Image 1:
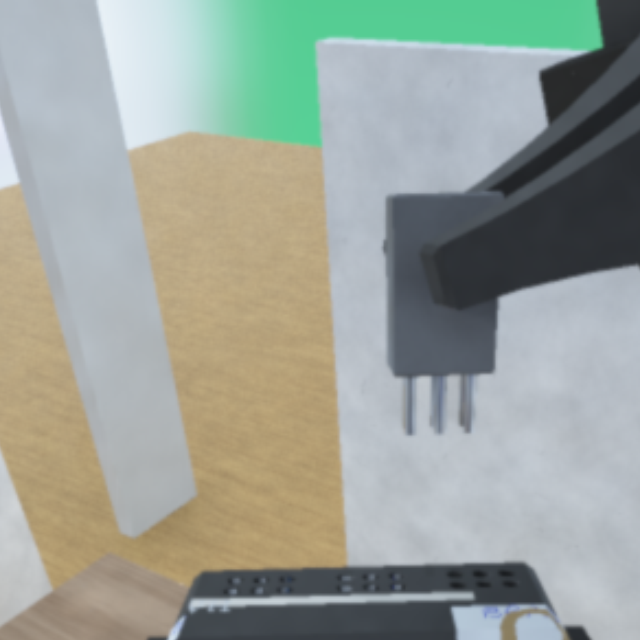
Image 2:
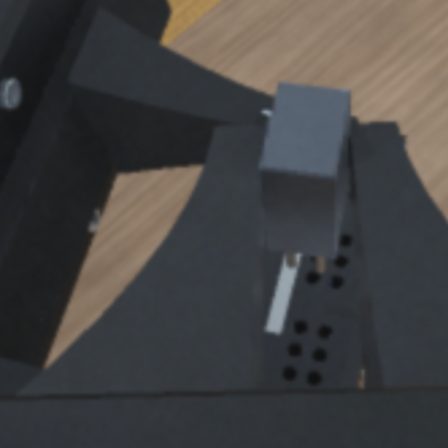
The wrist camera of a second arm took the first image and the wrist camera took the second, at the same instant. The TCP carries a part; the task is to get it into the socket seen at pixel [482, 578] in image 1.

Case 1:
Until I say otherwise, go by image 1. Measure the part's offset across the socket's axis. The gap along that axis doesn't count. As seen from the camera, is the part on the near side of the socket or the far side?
near
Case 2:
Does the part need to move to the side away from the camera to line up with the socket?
Yes
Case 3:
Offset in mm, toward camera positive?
1.6 mm
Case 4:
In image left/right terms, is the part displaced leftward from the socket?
Yes
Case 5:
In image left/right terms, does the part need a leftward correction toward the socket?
No
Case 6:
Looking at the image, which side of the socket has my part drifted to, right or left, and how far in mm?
Left, 6.4 mm
